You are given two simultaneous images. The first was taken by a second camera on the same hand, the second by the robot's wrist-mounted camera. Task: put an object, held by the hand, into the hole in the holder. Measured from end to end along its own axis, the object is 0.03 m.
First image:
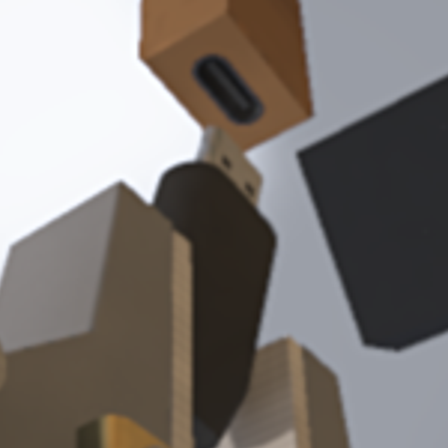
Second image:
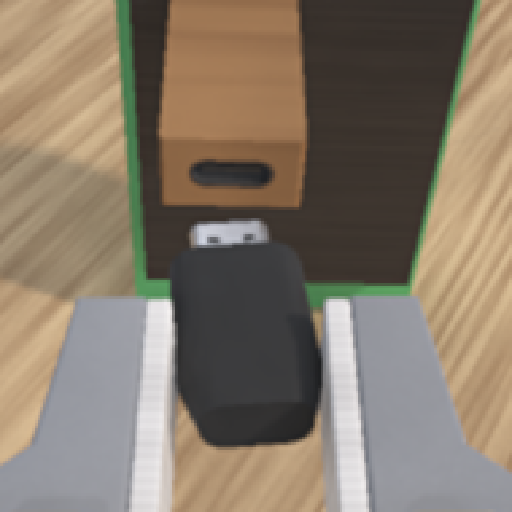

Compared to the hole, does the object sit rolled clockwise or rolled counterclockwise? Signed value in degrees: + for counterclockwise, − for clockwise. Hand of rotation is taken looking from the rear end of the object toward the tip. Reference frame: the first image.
+2
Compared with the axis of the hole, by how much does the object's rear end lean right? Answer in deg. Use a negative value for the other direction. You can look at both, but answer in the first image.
-12
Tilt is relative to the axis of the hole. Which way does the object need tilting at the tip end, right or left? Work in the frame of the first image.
Left
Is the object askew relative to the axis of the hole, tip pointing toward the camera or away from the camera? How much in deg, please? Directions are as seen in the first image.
1 degree toward
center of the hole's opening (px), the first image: (228, 90)
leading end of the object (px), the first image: (233, 155)
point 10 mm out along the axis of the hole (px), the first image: (231, 158)
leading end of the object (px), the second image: (228, 231)
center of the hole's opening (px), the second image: (231, 173)
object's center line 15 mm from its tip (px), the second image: (241, 316)
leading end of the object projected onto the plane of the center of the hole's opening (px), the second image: (229, 174)
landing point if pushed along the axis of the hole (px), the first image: (230, 92)
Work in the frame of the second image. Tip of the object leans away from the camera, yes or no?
Yes
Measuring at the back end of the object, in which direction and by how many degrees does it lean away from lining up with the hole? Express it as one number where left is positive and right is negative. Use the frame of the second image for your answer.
-5°
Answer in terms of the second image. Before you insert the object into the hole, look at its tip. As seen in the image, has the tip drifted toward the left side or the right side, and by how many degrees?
The left side, 5 degrees
